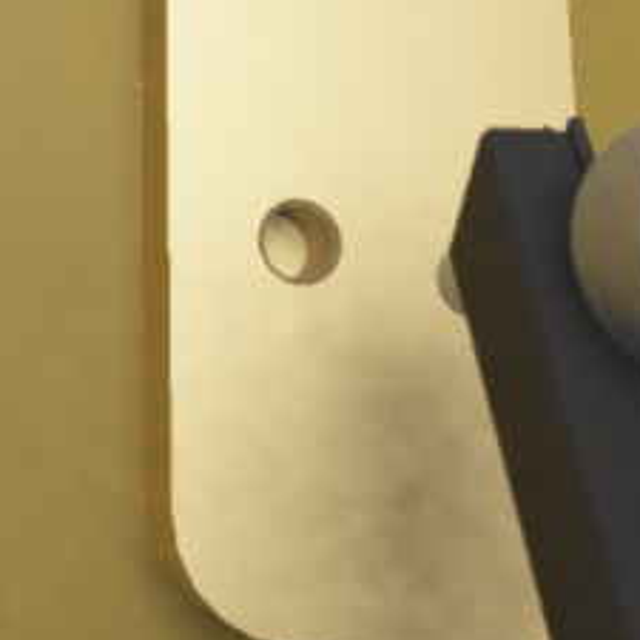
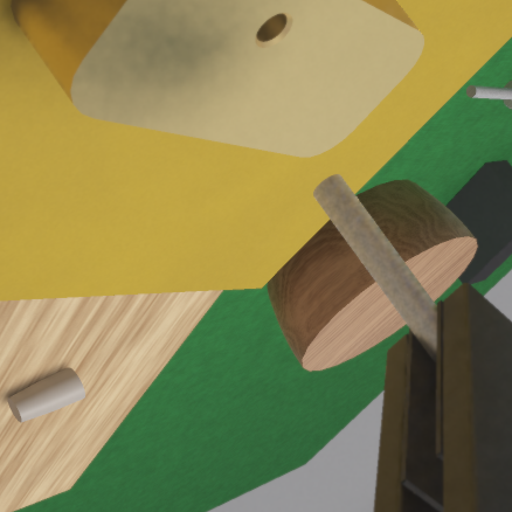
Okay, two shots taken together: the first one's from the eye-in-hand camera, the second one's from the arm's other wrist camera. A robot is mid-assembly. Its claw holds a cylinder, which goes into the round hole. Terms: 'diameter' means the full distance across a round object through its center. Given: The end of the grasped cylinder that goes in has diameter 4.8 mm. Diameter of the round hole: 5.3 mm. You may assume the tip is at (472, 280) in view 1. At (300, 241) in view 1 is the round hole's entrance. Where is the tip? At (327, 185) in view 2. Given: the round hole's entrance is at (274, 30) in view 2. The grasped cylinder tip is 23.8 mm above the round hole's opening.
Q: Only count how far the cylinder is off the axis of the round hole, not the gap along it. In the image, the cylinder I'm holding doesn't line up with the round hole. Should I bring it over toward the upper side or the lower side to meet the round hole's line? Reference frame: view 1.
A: upper
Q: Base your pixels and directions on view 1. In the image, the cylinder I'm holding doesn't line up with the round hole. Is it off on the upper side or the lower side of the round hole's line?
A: lower
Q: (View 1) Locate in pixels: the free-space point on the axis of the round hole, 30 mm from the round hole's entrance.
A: (397, 216)
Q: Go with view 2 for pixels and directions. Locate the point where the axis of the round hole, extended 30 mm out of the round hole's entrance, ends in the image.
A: (393, 191)
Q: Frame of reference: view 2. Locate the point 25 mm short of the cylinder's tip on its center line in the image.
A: (430, 326)
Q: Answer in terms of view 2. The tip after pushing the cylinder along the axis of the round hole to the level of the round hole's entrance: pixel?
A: (233, 58)
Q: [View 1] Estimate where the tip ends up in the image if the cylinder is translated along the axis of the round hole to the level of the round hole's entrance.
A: (384, 292)
